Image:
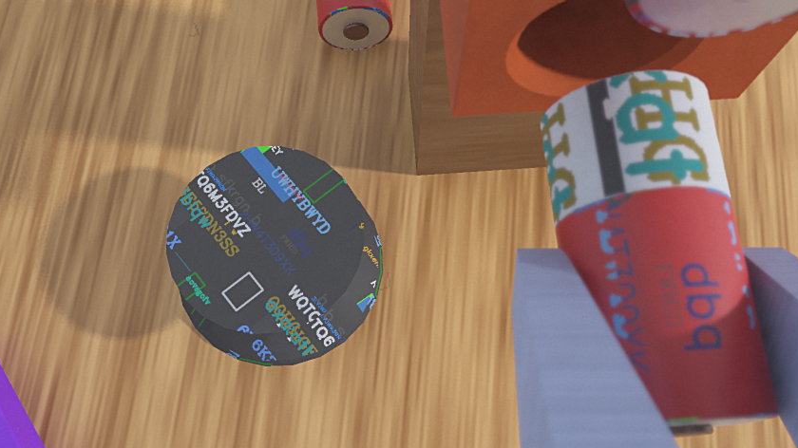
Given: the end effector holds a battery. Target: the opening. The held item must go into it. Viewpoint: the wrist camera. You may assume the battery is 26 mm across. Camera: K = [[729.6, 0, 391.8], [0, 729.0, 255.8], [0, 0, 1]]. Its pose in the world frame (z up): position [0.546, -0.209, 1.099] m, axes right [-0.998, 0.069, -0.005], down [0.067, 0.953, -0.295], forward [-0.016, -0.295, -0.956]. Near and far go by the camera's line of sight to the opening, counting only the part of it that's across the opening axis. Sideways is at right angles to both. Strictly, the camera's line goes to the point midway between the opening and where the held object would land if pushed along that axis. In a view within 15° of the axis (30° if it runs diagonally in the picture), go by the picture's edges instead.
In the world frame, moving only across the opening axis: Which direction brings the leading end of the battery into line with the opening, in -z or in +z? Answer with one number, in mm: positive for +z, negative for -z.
+0.7

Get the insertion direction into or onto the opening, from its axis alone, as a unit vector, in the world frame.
[0.00, -1.00, 0.00]

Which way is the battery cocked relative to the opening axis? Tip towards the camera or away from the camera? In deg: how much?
0 deg

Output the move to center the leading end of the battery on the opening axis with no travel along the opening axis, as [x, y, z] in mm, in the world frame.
[1.0, 0.0, 0.7]

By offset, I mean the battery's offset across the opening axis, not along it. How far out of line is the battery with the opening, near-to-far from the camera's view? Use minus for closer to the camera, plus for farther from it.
+1.0 mm

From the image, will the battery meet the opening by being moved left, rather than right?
Yes

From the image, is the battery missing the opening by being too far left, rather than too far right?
No

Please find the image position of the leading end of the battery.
(621, 112)

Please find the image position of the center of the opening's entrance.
(604, 47)

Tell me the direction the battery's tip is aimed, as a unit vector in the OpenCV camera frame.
[-0.07, -0.95, 0.29]

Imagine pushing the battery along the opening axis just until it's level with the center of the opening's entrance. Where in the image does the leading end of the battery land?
(609, 48)

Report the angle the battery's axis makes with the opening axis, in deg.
0 deg
